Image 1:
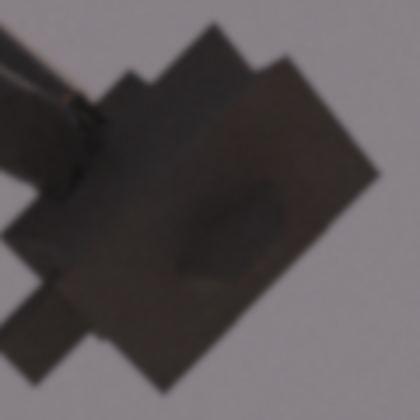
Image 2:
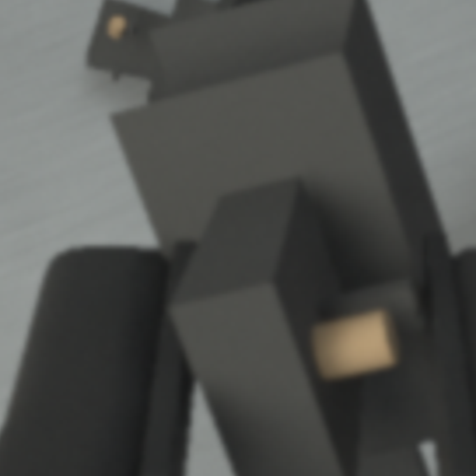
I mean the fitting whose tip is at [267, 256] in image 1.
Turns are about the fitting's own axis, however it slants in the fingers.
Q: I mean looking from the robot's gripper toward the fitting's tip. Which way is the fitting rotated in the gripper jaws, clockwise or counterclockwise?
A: Counterclockwise
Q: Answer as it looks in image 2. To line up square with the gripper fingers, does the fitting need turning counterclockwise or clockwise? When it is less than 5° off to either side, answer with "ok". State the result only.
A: Clockwise
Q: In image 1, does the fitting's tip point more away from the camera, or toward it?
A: Toward
